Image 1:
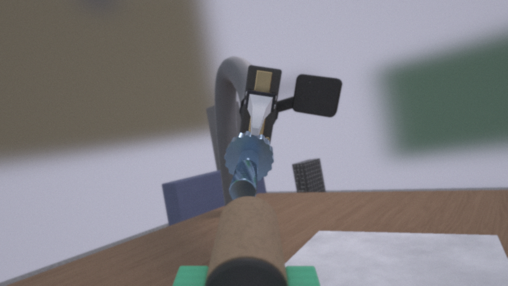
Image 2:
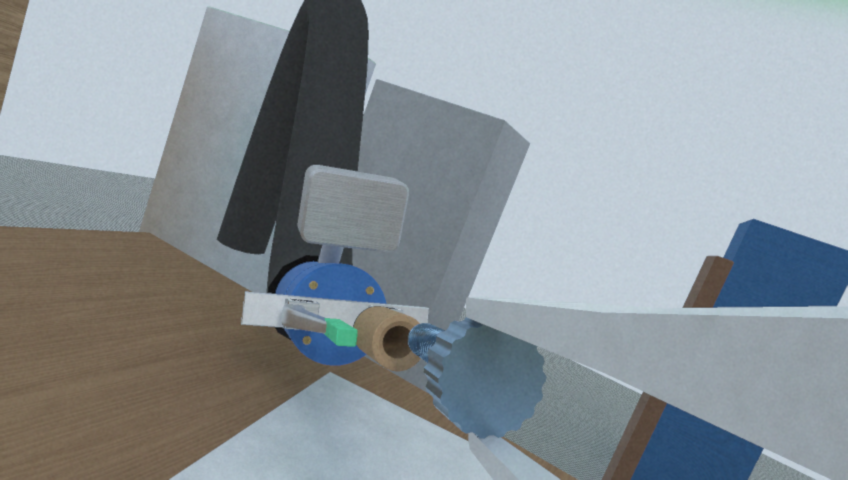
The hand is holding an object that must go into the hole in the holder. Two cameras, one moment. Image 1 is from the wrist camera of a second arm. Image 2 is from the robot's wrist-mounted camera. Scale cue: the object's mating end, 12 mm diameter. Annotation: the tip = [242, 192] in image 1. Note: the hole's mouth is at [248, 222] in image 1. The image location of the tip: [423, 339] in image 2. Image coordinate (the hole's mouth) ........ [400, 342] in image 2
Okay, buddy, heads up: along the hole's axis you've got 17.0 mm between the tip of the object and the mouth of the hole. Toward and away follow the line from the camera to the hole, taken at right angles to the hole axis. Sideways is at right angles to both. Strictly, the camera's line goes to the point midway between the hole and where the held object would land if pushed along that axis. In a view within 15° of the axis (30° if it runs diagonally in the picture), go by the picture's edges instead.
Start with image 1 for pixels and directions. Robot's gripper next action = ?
Tilt the object's back end 2.4 deg left, pivoting on its tip. Move the object 3.1 mm right and 4.0 mm to the far side. Then push it straight in.
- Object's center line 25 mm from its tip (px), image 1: [246, 171]
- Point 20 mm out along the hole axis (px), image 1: [249, 197]
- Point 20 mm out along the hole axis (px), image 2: [417, 352]
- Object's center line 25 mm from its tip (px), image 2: [448, 353]
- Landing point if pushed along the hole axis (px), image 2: [408, 332]
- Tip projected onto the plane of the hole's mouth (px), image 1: [240, 212]
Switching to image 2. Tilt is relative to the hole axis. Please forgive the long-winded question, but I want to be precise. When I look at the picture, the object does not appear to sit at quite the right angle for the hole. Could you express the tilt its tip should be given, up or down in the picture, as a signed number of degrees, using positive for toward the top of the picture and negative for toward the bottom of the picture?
-2.0°
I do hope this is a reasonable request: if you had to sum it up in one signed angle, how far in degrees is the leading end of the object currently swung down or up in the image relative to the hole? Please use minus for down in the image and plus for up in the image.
+2.0°
